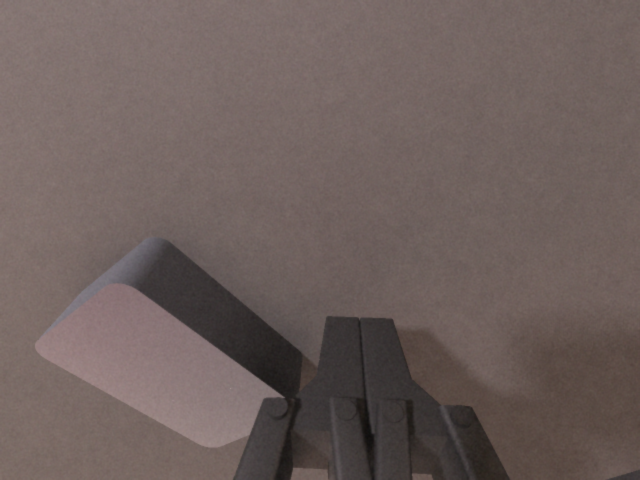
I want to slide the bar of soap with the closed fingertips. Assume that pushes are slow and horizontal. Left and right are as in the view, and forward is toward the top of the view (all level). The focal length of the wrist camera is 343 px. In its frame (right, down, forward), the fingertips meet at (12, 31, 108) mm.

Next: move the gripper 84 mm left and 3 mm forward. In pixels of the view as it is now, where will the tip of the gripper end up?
(93, 323)

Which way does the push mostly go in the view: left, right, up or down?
left

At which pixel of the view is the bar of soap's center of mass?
(186, 354)

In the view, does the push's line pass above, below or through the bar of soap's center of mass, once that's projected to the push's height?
Above it

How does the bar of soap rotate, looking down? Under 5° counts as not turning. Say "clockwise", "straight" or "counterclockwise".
counterclockwise
